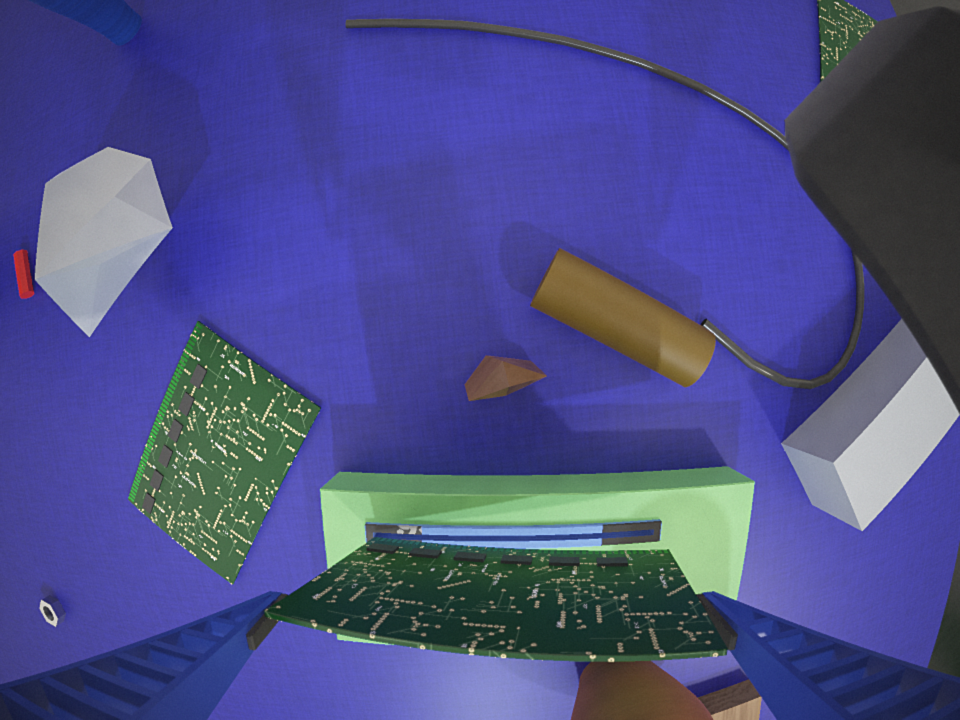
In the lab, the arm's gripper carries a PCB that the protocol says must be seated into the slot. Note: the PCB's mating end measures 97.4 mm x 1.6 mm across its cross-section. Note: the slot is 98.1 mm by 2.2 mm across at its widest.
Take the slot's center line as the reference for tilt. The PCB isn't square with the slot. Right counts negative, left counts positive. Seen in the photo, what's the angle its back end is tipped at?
8°

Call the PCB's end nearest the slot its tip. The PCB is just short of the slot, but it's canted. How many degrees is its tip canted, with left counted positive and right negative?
-8°

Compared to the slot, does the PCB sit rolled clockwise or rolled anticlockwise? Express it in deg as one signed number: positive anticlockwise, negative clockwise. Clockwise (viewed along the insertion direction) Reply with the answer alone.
0

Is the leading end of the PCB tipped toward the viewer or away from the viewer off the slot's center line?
away

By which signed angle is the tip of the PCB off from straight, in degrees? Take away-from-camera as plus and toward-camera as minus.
+7°

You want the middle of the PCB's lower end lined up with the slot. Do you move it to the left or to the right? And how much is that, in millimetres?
left, 0.2 mm

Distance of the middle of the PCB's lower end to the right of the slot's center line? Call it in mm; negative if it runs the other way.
0.2
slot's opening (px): (515, 538)
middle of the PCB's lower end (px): (517, 550)
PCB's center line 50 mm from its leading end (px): (492, 617)
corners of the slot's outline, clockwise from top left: (378, 532), (648, 529), (648, 535), (378, 538)
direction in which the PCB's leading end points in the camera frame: [0.16, 0.07, 0.98]
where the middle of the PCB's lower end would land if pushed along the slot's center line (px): (515, 538)
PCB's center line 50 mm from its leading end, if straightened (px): (527, 637)
